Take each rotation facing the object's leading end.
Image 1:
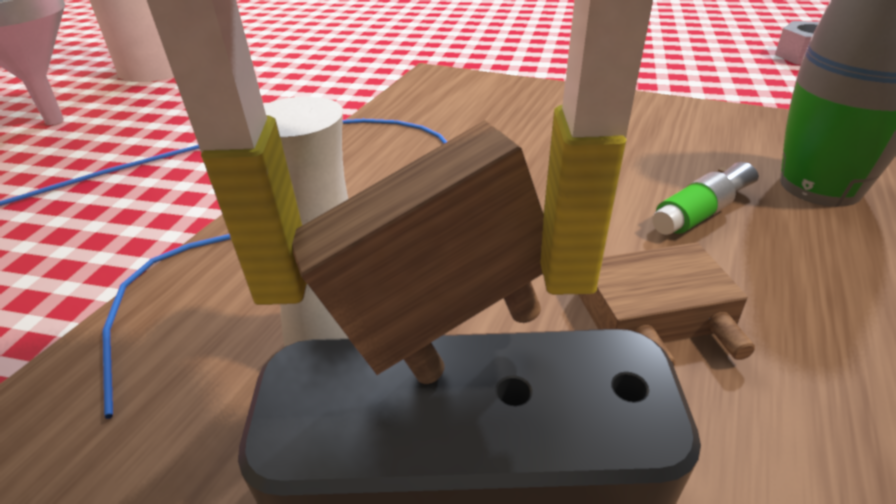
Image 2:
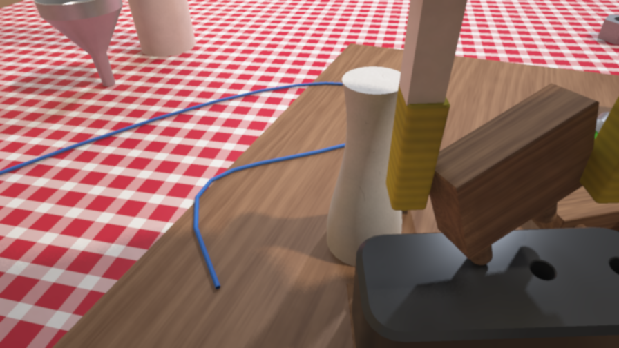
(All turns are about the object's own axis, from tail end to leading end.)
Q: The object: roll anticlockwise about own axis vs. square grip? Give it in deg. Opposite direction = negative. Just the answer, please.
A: -23
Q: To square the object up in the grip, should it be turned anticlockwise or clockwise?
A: anticlockwise
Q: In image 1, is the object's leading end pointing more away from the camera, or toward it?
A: away
